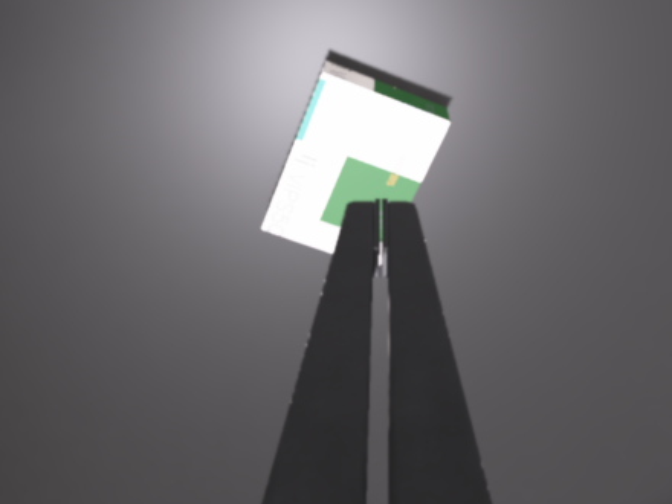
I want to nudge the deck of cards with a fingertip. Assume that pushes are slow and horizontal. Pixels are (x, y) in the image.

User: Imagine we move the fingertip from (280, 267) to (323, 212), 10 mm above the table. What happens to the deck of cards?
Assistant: It slides along with almost no turn.
